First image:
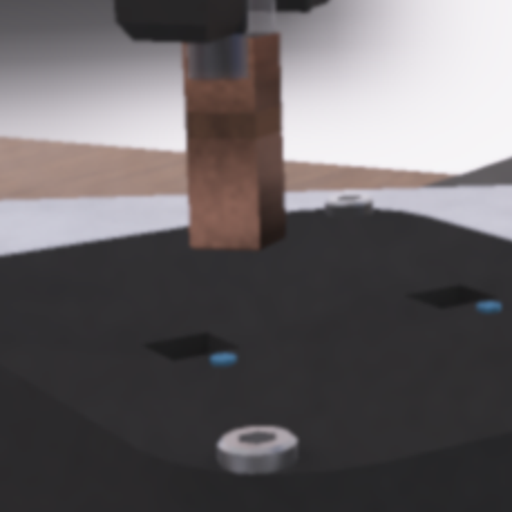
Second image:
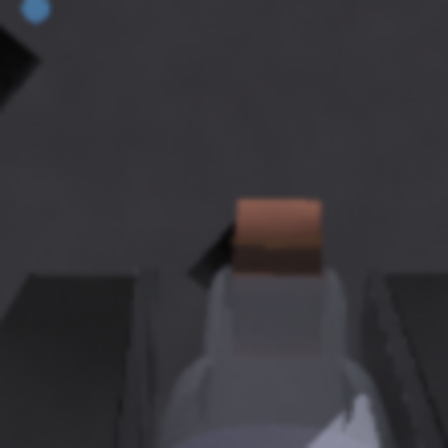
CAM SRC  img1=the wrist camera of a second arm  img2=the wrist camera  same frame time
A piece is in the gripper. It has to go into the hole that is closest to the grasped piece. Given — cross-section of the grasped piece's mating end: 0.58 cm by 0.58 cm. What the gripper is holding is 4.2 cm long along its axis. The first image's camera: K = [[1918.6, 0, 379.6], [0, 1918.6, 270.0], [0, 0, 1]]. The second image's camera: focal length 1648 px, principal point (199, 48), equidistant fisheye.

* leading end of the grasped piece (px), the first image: (238, 243)
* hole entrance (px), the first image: (190, 346)
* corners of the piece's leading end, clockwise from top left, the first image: (190, 248), (218, 236), (286, 238), (259, 251)
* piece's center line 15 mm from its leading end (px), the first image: (231, 51)
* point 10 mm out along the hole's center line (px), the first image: (183, 226)
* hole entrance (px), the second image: (240, 270)
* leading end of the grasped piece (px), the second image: (278, 237)
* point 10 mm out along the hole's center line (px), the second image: (242, 314)
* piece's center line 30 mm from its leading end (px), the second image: (275, 404)
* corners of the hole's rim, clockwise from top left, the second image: (236, 218), (294, 265), (244, 320), (185, 274)
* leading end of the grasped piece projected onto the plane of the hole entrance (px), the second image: (273, 199)
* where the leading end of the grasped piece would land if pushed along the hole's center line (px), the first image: (245, 358)
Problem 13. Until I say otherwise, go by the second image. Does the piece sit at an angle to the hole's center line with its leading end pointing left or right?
right
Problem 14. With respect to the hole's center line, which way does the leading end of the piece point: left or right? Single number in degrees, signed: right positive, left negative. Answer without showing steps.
3
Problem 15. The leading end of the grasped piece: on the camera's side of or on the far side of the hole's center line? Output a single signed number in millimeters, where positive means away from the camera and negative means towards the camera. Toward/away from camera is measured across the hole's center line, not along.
-5.6
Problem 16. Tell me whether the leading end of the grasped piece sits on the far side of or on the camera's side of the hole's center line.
camera's side
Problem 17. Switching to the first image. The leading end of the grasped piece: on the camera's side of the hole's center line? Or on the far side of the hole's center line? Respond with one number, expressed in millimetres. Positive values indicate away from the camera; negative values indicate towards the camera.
-4.7
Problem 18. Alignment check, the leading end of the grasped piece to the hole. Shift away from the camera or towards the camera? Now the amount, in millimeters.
away, 4.7 mm
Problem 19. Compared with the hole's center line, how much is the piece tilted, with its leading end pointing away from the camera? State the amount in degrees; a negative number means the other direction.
-2
